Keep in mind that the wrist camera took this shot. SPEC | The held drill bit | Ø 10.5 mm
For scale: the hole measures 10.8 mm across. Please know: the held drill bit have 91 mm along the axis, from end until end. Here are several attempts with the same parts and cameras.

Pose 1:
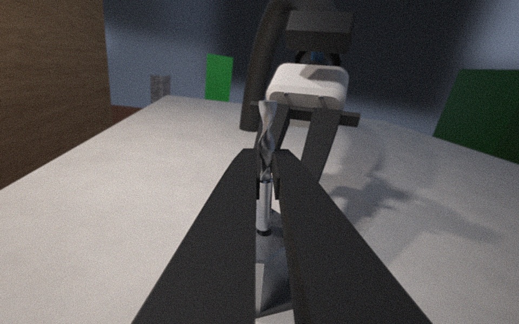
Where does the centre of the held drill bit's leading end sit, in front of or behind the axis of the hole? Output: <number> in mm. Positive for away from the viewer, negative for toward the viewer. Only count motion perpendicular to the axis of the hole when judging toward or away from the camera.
+2.1
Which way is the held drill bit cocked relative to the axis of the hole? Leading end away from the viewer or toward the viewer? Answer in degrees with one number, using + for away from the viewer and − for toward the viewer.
+3
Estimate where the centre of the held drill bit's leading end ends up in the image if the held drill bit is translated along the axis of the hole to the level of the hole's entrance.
(263, 229)
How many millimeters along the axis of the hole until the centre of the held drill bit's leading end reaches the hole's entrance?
1.9 mm

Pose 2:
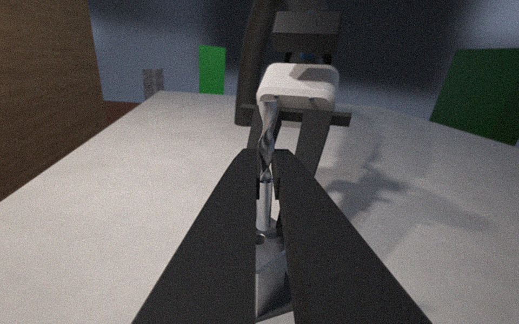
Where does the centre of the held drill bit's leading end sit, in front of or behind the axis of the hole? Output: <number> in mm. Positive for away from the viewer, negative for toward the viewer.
+2.6
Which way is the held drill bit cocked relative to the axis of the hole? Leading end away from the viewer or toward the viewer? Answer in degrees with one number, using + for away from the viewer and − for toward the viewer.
0
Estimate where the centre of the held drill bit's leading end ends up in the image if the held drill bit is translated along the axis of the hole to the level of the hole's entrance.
(262, 236)
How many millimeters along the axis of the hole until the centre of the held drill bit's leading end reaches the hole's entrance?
9.3 mm
